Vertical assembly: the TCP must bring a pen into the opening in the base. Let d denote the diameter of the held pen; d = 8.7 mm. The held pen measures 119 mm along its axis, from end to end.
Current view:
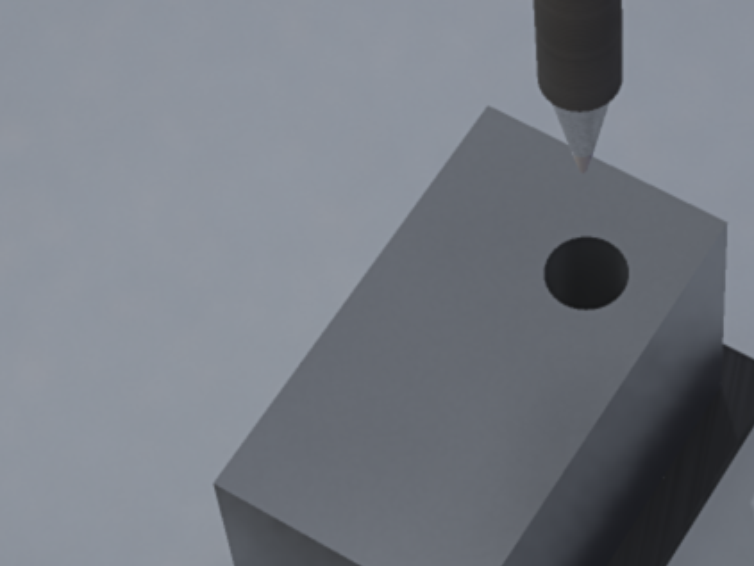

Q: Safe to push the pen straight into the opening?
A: Yes. It's lined up and straight, so guide it straight in.
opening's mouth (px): [586, 273]
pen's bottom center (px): [583, 169]
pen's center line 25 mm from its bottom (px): [578, 34]
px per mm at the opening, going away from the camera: 7.7
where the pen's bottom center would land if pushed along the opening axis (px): [586, 272]
